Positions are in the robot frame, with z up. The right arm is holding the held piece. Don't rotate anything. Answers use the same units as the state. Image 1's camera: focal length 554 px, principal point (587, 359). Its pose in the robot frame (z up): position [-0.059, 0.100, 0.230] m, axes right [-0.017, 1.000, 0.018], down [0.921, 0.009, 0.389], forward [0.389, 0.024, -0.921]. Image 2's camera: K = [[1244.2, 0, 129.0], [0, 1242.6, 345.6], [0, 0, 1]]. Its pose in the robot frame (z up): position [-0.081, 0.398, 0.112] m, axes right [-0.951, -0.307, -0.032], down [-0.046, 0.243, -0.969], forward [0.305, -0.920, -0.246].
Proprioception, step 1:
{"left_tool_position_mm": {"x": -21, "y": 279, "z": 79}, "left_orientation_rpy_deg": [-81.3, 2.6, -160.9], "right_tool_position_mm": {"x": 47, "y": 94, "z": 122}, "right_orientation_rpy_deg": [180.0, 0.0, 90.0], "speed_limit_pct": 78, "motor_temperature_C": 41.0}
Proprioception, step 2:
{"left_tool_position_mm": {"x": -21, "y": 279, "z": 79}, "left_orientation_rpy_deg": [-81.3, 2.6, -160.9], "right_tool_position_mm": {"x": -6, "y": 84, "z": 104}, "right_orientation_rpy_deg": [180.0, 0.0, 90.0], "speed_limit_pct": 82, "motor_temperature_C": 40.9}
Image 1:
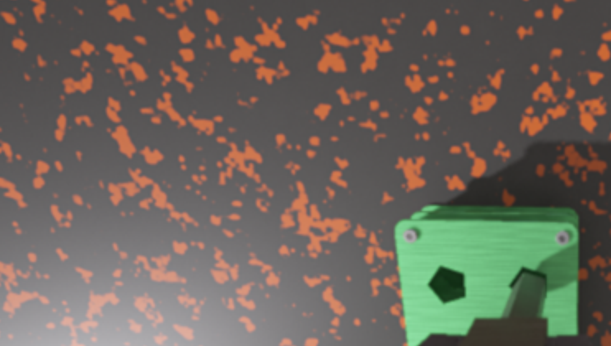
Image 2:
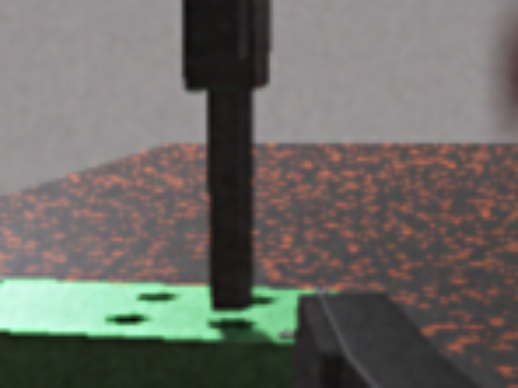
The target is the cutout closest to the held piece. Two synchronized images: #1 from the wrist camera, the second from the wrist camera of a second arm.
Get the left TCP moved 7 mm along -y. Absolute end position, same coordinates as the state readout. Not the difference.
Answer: {"x": -21, "y": 272, "z": 79}
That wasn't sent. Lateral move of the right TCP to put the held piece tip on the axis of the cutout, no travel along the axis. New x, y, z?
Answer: {"x": -6, "y": 83, "z": 104}
